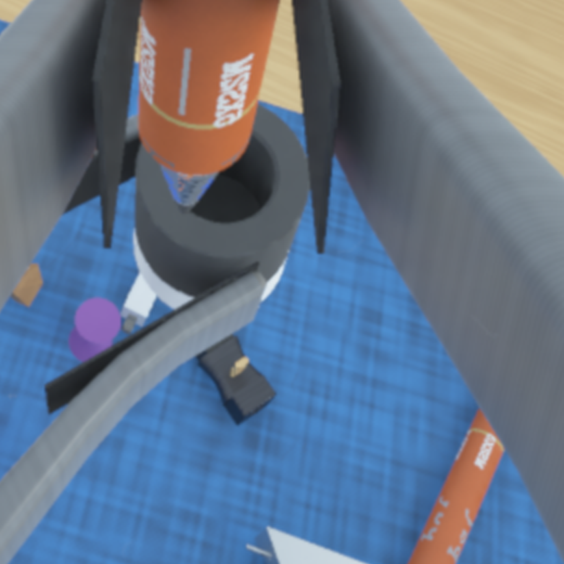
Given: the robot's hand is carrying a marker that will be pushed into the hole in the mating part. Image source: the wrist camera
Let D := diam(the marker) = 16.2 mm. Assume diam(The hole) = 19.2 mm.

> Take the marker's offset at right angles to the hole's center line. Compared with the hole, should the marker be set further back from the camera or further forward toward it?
Further back

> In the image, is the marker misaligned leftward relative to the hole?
Yes

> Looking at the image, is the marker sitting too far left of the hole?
Yes

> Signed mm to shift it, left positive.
-5.7 mm
